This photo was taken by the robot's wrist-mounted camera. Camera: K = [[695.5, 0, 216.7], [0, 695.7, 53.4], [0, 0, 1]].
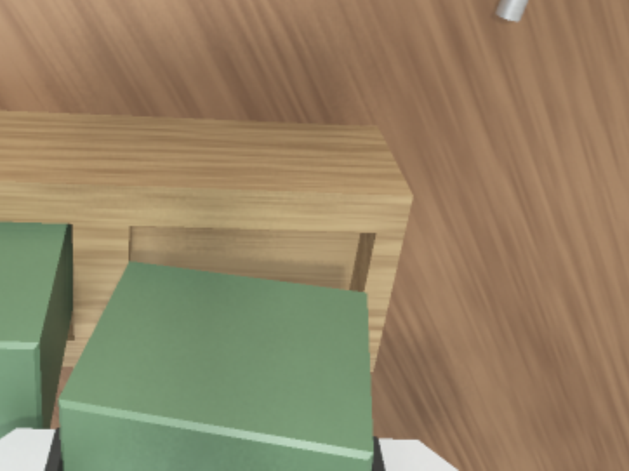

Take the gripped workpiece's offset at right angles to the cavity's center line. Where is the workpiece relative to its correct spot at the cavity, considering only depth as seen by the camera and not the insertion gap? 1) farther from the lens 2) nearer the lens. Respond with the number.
1

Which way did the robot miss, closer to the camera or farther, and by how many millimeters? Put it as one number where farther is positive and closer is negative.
+4.7 mm

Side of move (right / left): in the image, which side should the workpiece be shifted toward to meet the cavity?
Right

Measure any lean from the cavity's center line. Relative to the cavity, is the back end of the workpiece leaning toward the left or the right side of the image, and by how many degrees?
Toward the left side, 12 degrees

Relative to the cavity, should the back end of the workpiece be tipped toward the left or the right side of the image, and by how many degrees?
Toward the right side, 12 degrees

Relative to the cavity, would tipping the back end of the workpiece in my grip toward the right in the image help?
Yes

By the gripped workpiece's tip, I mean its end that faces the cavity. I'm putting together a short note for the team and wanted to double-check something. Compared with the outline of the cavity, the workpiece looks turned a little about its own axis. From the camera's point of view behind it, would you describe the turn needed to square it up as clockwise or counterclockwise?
Clockwise

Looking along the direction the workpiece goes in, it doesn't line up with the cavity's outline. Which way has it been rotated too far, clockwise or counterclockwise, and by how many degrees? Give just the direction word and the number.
counterclockwise 3

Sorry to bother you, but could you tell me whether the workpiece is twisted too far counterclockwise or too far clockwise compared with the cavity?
Counterclockwise

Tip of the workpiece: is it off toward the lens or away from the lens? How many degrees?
Away from the lens, 8°

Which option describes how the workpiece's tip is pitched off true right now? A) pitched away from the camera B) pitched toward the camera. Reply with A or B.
A

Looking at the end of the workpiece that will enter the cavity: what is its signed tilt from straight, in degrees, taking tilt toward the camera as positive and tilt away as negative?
-8°
